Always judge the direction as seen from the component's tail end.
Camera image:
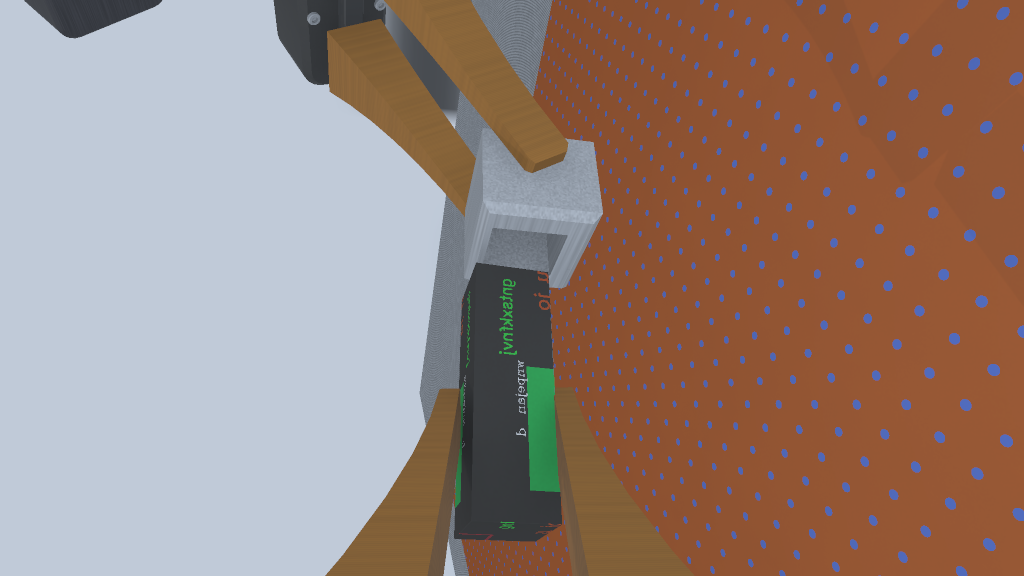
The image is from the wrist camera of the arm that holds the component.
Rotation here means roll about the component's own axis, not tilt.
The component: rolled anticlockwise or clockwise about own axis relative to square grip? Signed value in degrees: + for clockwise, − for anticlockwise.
15
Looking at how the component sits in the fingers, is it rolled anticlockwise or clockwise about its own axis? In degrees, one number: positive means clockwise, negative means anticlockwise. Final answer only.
15
